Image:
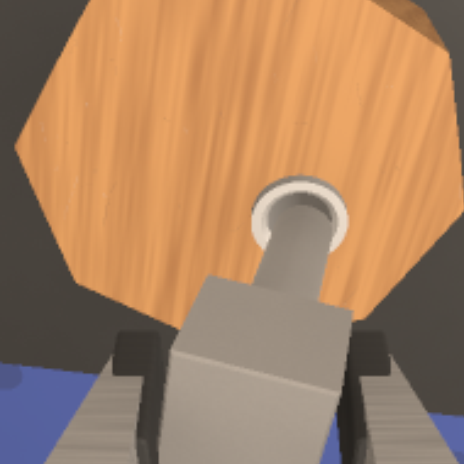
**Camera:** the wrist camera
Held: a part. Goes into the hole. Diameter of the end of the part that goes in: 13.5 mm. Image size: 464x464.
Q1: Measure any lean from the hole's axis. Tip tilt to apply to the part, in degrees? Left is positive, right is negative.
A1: +9°
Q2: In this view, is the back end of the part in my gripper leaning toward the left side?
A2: Yes
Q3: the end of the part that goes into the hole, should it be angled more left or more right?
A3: left
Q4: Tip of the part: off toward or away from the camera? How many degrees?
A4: Away, 11°
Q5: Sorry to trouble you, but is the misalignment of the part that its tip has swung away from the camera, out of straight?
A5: Yes
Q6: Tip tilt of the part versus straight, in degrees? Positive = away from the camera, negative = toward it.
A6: +11°
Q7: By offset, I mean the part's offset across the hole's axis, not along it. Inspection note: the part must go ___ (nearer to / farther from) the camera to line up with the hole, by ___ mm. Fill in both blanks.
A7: Farther from, 5.8 mm
